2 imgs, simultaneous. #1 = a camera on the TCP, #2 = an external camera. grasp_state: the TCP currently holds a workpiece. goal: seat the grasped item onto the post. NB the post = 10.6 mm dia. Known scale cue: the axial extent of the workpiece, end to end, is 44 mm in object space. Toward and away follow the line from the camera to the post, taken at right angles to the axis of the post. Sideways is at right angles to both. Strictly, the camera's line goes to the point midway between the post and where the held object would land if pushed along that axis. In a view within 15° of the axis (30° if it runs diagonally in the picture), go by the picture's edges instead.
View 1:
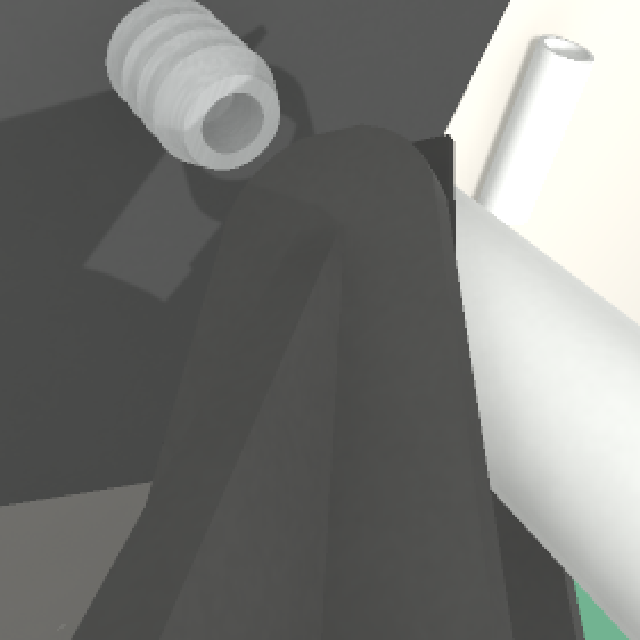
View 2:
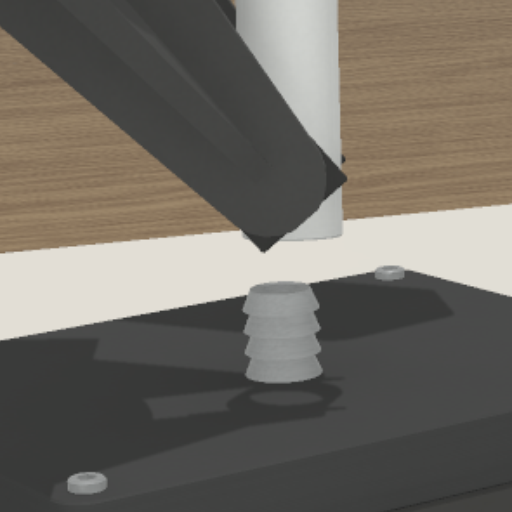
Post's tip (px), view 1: [233, 123]
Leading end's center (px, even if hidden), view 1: [352, 213]
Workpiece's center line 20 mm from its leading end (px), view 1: [506, 353]
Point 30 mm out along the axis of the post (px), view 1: [467, 363]
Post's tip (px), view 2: [279, 287]
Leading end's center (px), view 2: [292, 236]
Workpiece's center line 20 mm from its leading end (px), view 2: [288, 87]
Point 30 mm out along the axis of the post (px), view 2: [269, 71]
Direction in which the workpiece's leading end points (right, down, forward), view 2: [0.03, 0.99, 0.12]
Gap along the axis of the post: 8.6 mm
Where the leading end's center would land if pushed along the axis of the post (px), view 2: [295, 299]
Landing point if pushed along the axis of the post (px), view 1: [298, 160]
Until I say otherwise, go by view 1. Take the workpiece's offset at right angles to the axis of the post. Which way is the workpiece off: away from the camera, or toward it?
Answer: away
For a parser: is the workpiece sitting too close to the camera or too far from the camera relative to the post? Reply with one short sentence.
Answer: It is too far from the camera.
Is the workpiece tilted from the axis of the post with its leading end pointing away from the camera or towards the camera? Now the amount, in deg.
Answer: Away, 6°
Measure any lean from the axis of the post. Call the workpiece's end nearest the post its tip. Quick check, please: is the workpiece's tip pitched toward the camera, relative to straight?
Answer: No
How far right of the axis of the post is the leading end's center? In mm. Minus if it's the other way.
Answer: 1.7
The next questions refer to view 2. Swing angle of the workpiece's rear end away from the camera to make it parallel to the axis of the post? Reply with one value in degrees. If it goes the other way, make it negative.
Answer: -6
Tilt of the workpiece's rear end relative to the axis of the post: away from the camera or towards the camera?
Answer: Away
